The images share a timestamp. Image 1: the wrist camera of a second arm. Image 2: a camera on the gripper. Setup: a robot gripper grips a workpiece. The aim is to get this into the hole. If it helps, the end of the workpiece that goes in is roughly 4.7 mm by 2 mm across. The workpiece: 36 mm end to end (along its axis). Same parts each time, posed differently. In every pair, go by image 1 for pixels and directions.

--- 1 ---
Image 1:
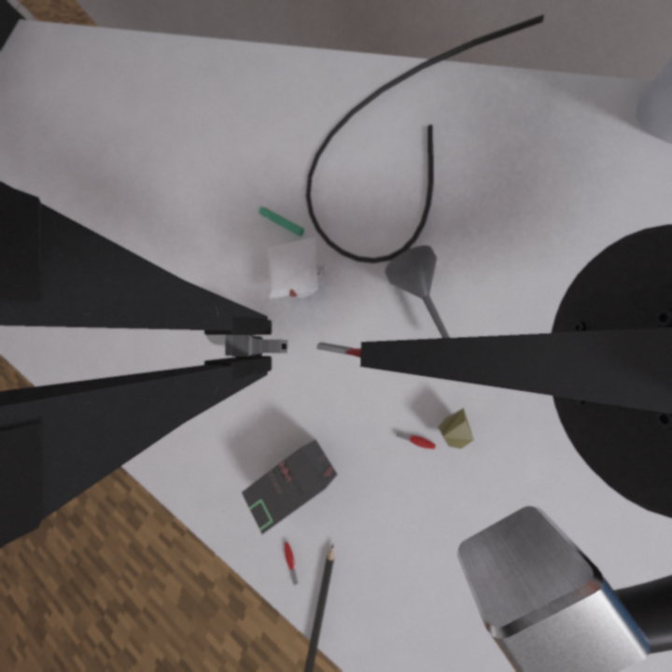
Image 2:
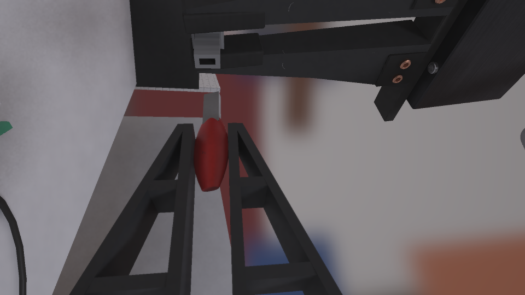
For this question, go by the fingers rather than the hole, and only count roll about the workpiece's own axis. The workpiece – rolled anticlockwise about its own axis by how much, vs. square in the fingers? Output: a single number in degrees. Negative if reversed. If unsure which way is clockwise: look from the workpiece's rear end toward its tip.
15
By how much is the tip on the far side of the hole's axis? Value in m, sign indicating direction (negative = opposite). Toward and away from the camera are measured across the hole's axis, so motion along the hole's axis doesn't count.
-0.0017
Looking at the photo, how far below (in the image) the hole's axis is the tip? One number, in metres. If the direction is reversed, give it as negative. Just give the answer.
-0.0006
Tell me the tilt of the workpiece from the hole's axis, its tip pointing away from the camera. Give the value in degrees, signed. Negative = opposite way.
0
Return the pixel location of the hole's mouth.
(284, 346)

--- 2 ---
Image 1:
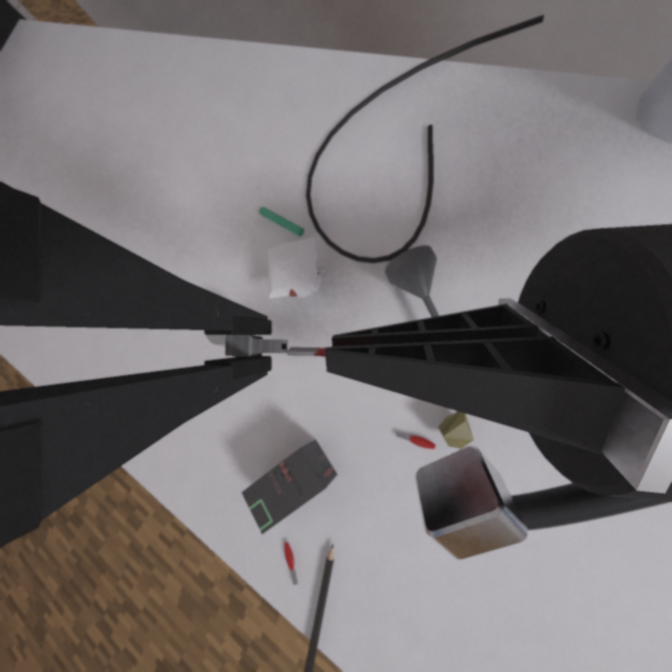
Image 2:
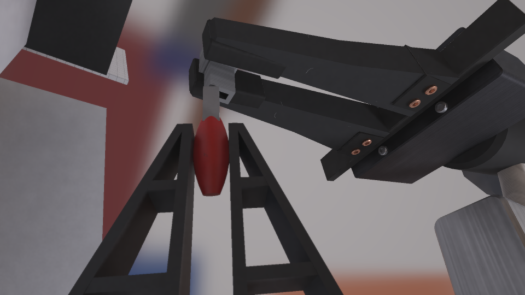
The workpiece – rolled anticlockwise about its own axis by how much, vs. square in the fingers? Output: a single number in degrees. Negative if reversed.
0
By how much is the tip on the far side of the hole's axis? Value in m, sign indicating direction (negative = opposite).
0.0035
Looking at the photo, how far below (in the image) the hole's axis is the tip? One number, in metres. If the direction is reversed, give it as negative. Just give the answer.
0.0019
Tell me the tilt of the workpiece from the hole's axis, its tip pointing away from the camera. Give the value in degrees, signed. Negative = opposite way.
1
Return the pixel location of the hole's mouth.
(284, 346)

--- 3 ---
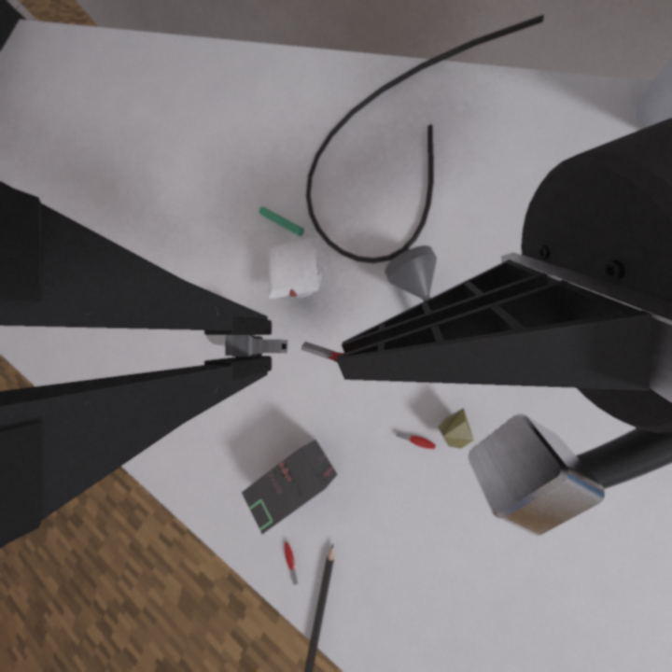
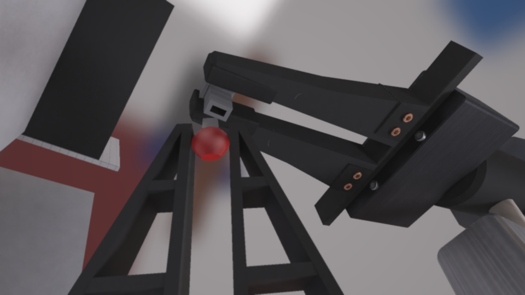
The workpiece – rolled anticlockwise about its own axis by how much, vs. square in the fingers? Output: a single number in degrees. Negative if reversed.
1
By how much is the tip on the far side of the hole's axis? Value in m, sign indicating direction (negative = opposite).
0.0026
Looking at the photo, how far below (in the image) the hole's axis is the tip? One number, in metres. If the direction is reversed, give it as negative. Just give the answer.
-0.0006
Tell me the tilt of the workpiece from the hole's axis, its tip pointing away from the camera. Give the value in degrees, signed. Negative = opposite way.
-7
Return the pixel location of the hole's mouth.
(284, 346)
